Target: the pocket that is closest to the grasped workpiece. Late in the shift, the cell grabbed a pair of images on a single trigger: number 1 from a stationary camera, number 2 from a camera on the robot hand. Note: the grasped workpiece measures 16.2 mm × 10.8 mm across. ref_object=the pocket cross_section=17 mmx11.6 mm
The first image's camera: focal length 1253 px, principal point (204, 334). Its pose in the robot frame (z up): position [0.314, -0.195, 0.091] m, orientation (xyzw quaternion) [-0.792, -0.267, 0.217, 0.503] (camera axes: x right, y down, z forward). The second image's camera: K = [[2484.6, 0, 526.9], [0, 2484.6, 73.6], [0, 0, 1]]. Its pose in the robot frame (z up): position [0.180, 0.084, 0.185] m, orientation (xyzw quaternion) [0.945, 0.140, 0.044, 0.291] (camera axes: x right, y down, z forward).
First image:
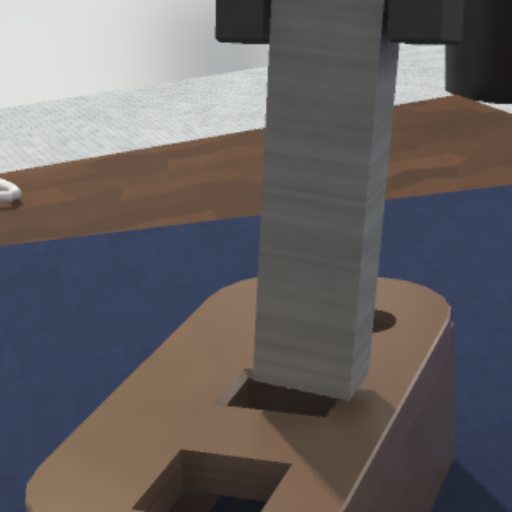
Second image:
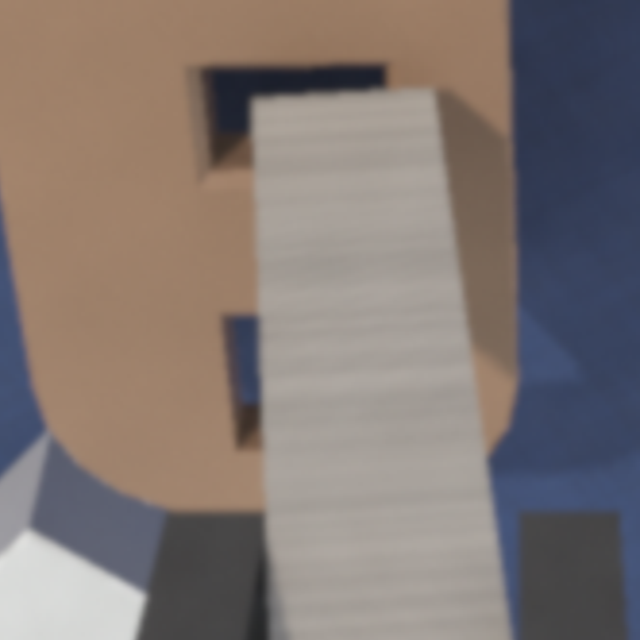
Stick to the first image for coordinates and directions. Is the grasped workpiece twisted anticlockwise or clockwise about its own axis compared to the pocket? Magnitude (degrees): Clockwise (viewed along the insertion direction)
Clockwise, 1 deg

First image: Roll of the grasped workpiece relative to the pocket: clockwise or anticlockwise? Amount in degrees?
Clockwise, 1 deg

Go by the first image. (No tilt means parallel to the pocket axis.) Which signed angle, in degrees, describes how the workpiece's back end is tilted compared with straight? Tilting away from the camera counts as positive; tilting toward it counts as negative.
-2°

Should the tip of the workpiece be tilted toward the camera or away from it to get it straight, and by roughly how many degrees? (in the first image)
Toward the camera, 2°

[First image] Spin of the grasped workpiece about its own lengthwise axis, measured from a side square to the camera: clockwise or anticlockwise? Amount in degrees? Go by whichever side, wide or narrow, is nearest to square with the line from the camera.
Clockwise, 17 deg

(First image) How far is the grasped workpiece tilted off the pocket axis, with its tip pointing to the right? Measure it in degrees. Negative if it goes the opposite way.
-6

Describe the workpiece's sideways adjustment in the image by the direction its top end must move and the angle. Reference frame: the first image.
Left, 6°

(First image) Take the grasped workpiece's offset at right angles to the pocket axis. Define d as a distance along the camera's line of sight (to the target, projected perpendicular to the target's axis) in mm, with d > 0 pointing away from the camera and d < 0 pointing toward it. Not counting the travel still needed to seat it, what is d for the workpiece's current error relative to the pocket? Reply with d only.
-1.2

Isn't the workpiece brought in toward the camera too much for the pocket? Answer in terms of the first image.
Yes

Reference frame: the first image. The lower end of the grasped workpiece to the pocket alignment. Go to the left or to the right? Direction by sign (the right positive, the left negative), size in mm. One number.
-4.5

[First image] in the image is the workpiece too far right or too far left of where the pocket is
too far right
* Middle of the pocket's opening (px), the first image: (283, 391)
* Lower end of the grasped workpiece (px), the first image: (311, 377)
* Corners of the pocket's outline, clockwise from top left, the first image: (247, 371), (343, 381), (322, 413), (223, 401)
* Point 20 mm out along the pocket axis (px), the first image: (277, 278)
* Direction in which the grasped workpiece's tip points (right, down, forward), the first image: [-0.03, 0.90, 0.43]
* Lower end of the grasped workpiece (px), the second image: (345, 140)
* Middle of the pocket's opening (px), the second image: (296, 126)
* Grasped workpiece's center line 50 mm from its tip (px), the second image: (378, 528)
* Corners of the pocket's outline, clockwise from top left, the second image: (198, 75), (385, 72), (392, 175), (209, 178)
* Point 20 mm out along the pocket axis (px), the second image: (279, 262)
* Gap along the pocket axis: 2.9 mm
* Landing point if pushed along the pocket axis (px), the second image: (347, 122)
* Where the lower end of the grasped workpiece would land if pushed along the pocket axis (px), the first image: (311, 393)
